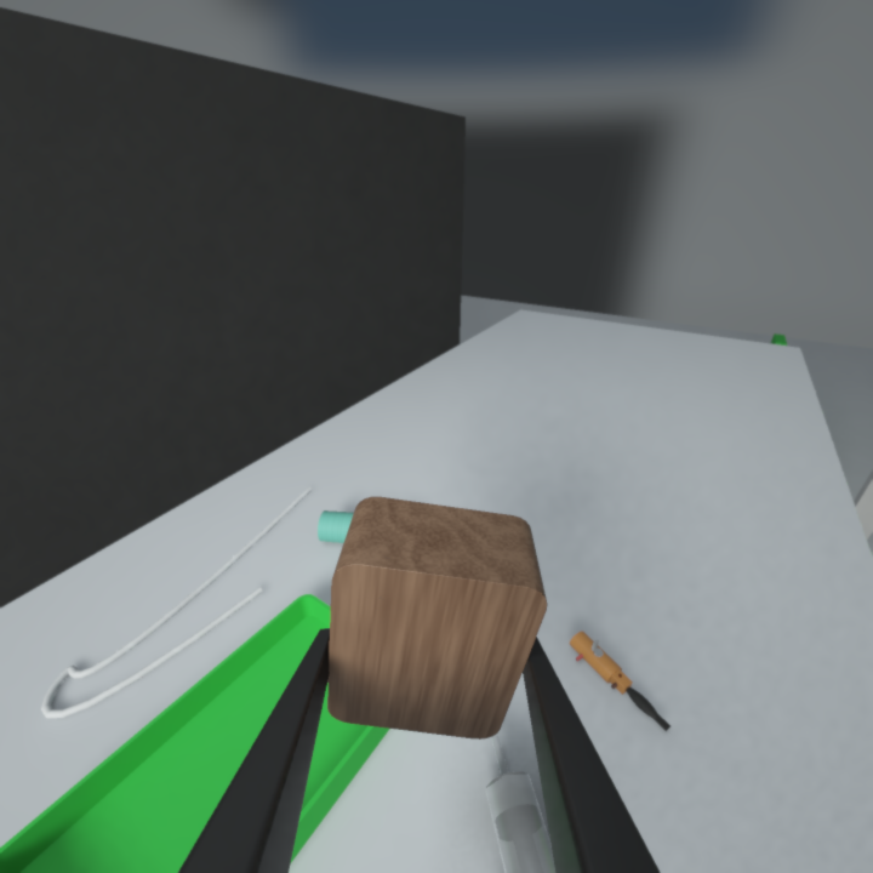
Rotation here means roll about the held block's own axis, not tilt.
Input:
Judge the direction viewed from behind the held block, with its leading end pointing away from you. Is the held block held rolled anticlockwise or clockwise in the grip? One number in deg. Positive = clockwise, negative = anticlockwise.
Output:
8
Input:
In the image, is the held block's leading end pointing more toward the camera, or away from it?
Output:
away
